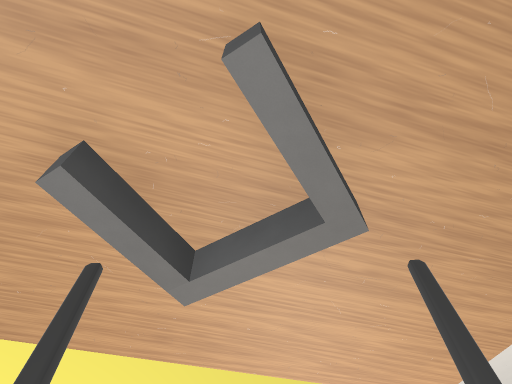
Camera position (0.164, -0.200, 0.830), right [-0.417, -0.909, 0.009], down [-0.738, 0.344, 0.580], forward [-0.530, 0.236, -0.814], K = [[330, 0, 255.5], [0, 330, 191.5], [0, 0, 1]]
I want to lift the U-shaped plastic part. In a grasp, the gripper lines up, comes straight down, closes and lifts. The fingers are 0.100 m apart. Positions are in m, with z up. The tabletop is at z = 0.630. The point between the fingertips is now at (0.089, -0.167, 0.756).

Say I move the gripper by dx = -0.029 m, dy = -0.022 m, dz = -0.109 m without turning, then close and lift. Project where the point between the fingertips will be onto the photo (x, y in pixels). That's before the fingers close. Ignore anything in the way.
(304, 151)

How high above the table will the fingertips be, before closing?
0.017 m

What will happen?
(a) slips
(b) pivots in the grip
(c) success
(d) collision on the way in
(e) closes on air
b

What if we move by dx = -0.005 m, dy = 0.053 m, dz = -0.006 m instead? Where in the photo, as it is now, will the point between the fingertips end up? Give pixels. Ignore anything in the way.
(136, 302)

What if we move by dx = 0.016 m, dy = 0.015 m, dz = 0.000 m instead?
(190, 246)
